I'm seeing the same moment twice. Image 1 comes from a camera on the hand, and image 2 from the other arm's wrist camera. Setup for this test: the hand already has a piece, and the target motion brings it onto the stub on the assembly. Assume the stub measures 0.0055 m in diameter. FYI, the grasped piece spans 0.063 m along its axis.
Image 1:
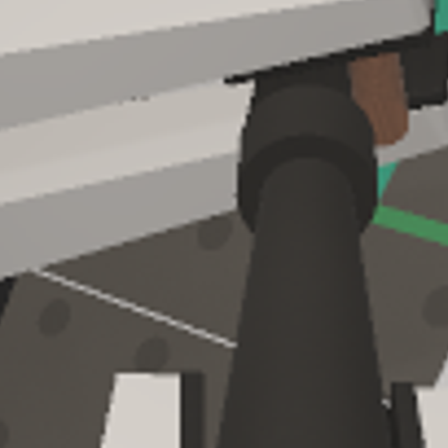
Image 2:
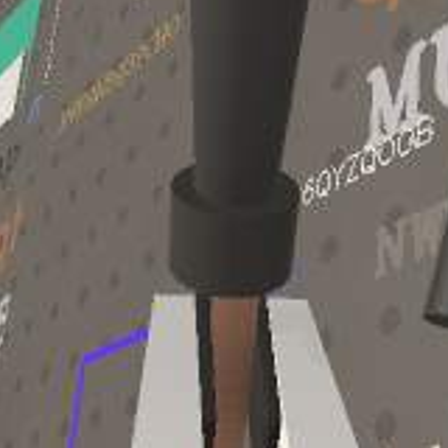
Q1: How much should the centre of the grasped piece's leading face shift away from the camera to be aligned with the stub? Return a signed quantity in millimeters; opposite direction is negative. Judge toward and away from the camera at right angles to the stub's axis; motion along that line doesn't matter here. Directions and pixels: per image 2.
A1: 7.7
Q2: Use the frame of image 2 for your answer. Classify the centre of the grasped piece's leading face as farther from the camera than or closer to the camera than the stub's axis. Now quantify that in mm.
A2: Closer, 7.7 mm
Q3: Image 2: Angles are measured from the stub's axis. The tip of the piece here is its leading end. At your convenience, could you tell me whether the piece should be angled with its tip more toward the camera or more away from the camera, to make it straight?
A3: Toward
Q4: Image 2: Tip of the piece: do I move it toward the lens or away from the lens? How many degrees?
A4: Toward the lens, 2°
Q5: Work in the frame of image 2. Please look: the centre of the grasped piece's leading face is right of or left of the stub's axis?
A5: Left
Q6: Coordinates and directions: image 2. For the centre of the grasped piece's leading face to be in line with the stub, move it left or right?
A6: Right
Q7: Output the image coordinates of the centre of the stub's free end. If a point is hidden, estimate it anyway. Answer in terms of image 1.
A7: [382, 123]
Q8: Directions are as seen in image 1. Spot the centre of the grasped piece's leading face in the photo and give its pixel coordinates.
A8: [307, 143]
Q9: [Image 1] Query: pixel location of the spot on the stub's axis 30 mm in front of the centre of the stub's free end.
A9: [405, 295]
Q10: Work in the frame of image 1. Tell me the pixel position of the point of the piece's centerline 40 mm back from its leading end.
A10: [304, 393]
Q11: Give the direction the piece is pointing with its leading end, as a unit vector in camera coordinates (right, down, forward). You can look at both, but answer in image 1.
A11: [0.04, -0.59, 0.80]
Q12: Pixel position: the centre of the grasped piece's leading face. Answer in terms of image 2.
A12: [229, 267]
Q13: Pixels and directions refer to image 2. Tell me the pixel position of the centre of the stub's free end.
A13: [239, 260]
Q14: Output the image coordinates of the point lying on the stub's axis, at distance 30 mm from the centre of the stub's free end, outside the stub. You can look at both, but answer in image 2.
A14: [261, 7]
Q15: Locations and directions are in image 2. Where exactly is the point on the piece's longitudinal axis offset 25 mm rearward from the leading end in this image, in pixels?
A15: [245, 49]
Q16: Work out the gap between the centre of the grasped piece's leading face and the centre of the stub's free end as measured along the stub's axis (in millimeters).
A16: 3.1 mm
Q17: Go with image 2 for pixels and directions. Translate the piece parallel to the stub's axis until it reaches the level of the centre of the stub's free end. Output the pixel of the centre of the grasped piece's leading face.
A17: [227, 291]
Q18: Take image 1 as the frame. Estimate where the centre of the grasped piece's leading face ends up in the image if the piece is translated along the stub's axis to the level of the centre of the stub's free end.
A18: [306, 128]
